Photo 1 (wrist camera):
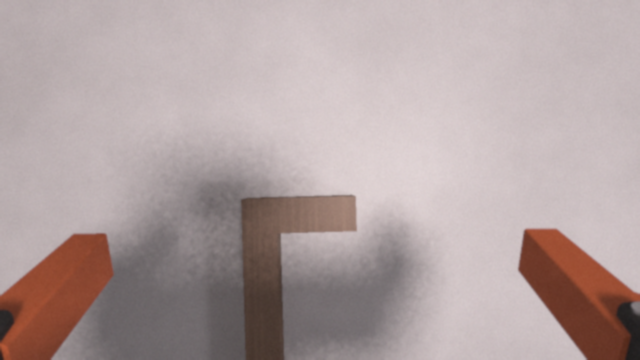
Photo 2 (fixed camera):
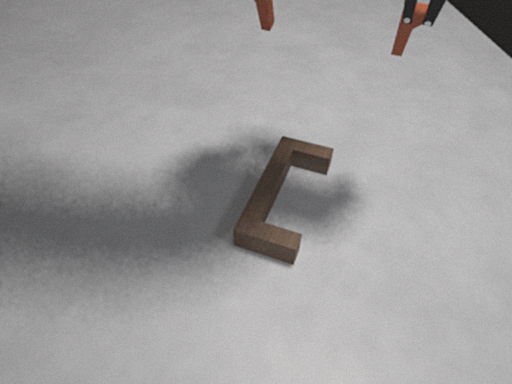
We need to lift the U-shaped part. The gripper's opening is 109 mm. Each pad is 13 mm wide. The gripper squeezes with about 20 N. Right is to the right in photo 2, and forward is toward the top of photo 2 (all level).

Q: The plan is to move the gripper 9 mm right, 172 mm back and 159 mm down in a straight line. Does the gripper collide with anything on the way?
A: Yes
